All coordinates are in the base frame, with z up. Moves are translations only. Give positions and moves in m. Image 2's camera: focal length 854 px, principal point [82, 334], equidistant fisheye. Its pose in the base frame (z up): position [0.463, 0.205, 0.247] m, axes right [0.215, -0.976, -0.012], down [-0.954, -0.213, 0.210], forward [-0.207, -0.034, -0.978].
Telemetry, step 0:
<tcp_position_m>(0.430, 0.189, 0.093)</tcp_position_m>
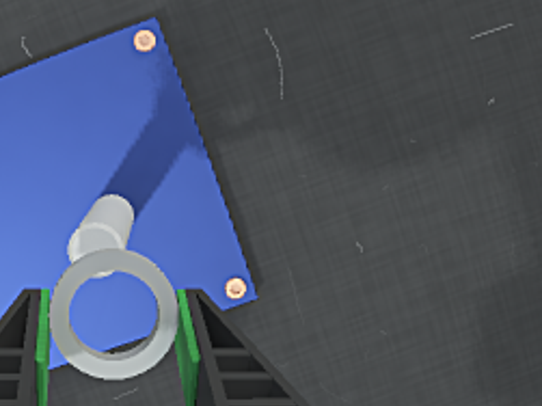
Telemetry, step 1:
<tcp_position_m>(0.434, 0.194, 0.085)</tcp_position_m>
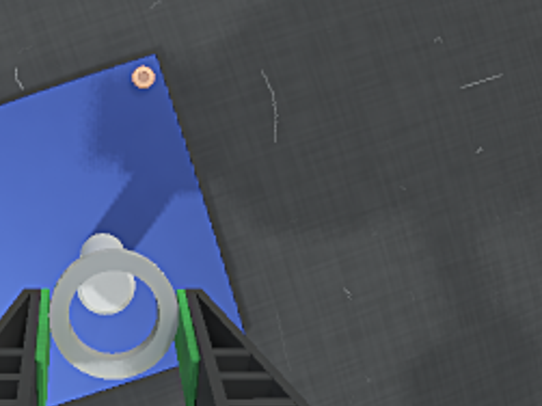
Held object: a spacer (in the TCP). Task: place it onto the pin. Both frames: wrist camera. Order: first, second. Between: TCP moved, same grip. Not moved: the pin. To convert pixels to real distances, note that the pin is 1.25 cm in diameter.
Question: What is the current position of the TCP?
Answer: (0.434, 0.194, 0.085)
